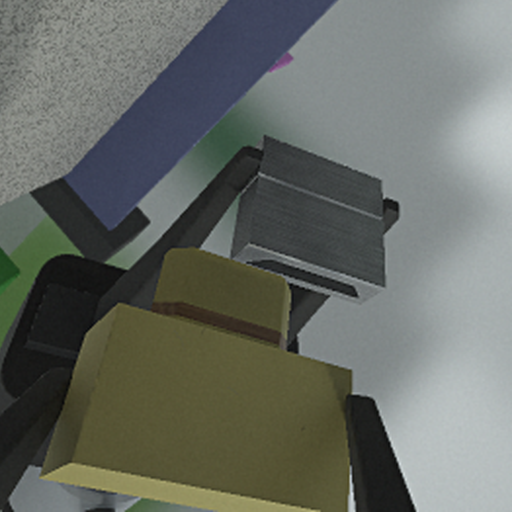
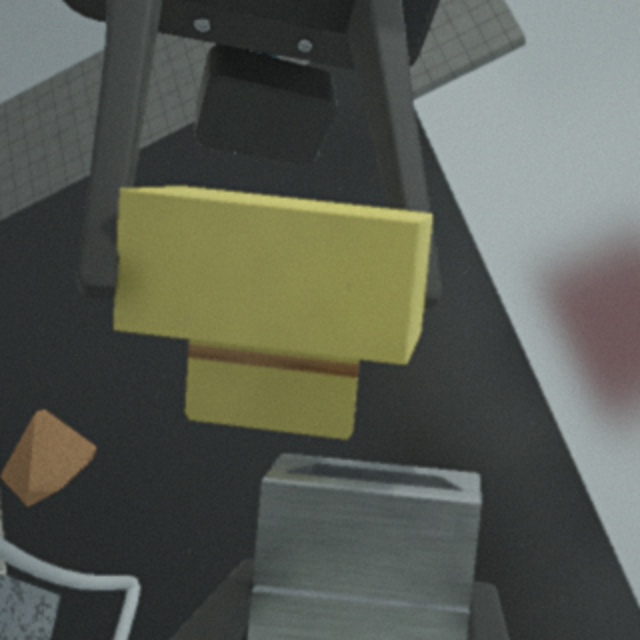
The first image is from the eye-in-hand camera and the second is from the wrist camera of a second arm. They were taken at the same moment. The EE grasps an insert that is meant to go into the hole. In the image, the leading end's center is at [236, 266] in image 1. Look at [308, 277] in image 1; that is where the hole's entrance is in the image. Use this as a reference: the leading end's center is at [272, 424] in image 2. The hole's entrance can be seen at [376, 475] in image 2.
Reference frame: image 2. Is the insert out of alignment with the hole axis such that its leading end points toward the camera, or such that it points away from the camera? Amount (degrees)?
Away, 3°

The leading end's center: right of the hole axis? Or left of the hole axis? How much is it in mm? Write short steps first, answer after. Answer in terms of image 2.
Leading end at [272, 424], hole at [376, 475]
Gap along the axis ≈ 6.1 mm
Pushed straight in, it lands at [269, 452]
Its miss has a component of 108.5 px left
Scale that way ≈ 5.01 px/mm
Offset = 108.5 / 5.01 = 21.7 mm
So: Left, 21.7 mm

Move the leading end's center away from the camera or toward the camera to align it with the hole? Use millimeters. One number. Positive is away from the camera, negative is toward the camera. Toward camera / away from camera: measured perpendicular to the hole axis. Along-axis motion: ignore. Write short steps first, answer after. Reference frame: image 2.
Image 2: leading end at [272, 424], hole at [376, 475]
Image 1: leading end at [236, 266], hole at [308, 277]
Let g be the gap along the axis, d the offset away from image 2's camera, and s the offset to the right in image 2
s ≈ -21.7 mm
In image 2 it looks 8.7 mm out along the axis: 0.91 g + 0.41 d + 0.04 s = 8.7
In image 1 it looks -1.4 mm out along the axis: 0.9 g - 0.42 d + 0.13 s = -1.4
Solving: g = 6.1 mm, d = 9.7 mm
So: -9.7

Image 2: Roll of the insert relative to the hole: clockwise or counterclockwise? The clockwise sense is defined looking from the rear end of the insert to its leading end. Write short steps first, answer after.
Across its leading end, its midline runs from [196, 414] to [348, 433]
Matched to the hole, that would run from [195, 416] to [349, 432]
So it's rolled about 2° clockwise
So: Clockwise
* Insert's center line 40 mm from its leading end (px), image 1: [202, 459]
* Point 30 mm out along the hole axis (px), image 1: [300, 400]
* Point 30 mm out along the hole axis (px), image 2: [391, 327]
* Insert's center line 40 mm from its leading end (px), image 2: [286, 233]
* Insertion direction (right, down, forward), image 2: [-0.10, 0.99, 0.06]
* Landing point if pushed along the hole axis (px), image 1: [239, 243]

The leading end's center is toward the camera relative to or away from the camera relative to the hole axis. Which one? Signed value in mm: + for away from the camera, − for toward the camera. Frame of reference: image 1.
-14.5

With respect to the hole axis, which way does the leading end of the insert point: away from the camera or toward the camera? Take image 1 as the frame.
Toward

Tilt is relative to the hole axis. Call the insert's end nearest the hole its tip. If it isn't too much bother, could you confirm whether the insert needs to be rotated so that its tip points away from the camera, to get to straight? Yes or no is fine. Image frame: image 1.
Yes
